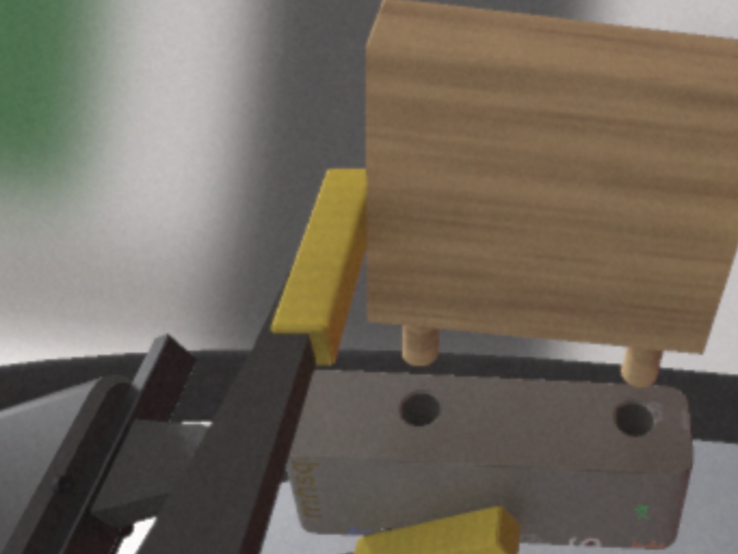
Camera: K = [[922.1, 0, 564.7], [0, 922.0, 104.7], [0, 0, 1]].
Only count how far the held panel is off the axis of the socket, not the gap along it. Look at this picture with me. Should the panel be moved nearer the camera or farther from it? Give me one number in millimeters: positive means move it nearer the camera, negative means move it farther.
+2.7 mm
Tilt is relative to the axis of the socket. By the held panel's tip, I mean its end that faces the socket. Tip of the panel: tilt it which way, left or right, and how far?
4° to the right
